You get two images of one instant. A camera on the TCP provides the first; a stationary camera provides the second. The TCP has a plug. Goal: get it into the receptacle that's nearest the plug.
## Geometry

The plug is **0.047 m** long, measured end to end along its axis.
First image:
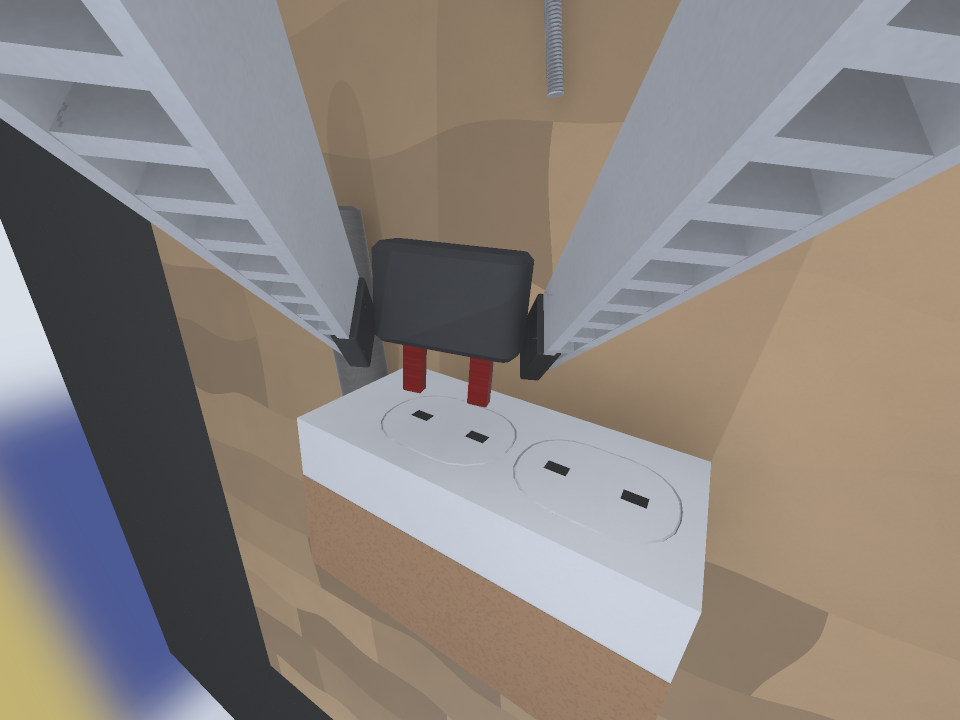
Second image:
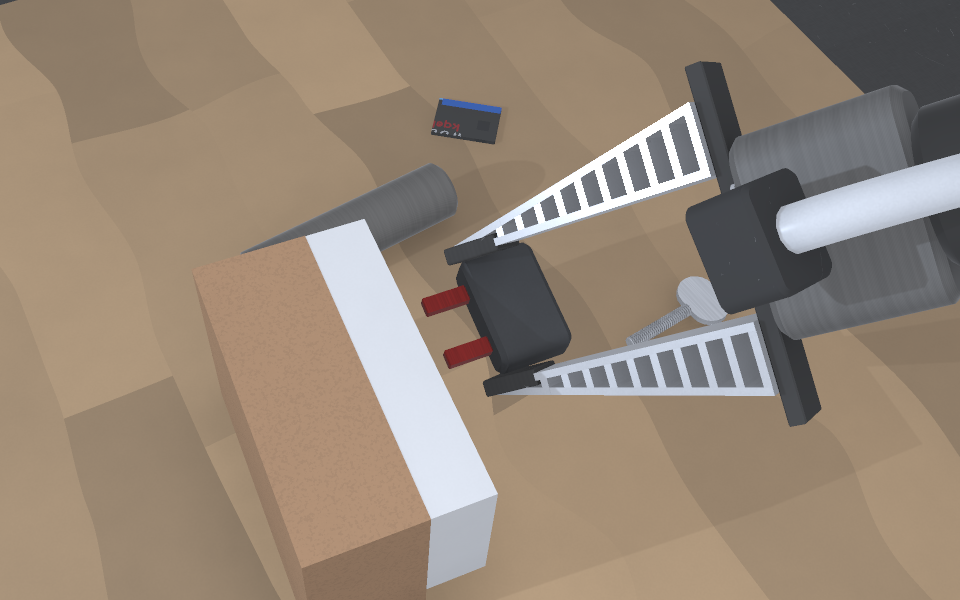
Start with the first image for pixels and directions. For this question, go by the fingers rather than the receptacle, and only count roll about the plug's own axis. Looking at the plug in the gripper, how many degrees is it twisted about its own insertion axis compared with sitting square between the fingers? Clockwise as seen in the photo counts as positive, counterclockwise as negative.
20°
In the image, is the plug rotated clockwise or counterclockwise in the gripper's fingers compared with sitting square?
clockwise
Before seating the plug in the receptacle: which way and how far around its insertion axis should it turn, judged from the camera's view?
clockwise 13°
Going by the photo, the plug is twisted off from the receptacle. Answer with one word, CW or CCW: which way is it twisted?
CCW
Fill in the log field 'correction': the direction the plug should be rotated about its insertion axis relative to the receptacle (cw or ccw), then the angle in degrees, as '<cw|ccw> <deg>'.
cw 13
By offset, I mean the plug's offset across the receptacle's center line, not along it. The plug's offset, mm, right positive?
-2 mm
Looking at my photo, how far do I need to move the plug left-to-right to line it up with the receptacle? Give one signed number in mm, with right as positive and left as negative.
+2 mm
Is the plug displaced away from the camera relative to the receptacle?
No
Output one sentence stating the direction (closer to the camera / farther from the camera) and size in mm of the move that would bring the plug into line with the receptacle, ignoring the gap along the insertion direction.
Move it 1 mm farther from the camera.
